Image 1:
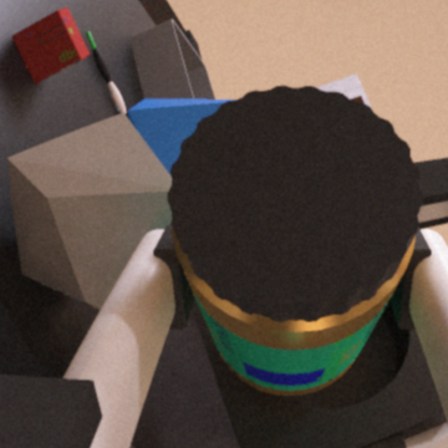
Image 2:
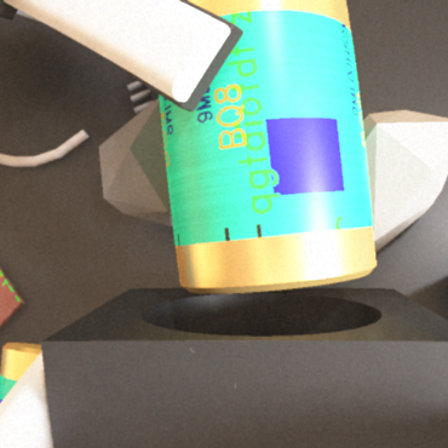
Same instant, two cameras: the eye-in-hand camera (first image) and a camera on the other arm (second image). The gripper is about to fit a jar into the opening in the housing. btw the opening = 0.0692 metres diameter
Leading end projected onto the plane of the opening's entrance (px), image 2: x=278, y=301
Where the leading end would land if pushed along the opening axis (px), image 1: x=289, y=328
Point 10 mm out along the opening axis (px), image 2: x=261, y=275
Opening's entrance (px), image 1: x=328, y=327
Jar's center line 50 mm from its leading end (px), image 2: x=261, y=121
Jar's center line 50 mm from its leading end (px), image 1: x=291, y=275
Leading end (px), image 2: x=278, y=278
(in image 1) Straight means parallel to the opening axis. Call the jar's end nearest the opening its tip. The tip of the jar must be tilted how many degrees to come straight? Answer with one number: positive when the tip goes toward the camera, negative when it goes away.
+6°
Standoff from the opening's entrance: 7 mm
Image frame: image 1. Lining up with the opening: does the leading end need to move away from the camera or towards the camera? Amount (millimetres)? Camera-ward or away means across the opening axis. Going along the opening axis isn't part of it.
Away, 2 mm
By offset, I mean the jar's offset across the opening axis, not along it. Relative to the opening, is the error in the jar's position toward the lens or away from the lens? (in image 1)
Toward the lens
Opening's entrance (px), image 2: x=261, y=309
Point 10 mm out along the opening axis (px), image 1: x=329, y=317
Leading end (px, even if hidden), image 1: x=289, y=321
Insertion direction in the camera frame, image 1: [0.00, 0.47, 0.88]
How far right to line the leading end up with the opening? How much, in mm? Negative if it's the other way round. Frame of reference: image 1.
16
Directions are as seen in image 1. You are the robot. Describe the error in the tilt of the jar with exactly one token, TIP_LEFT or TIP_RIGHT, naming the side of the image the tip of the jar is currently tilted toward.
TIP_LEFT
